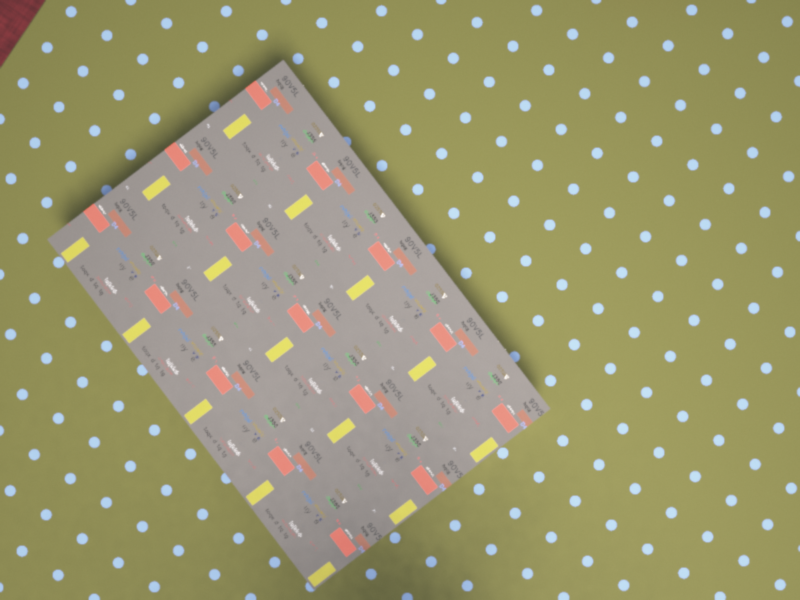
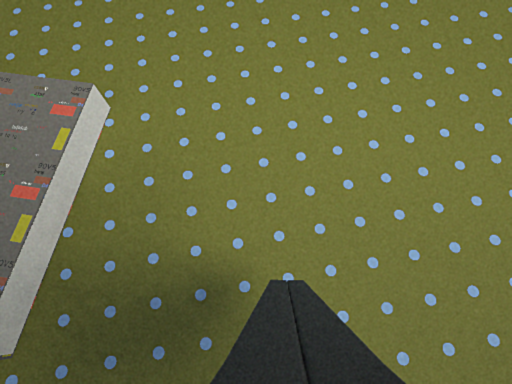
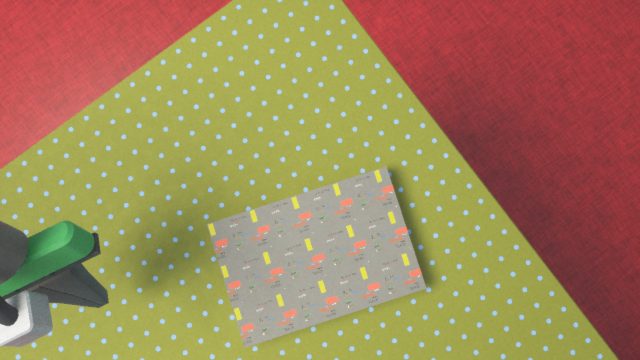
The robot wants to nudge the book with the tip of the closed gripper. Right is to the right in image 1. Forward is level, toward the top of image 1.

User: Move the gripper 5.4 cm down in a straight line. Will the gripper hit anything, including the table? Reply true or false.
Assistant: true
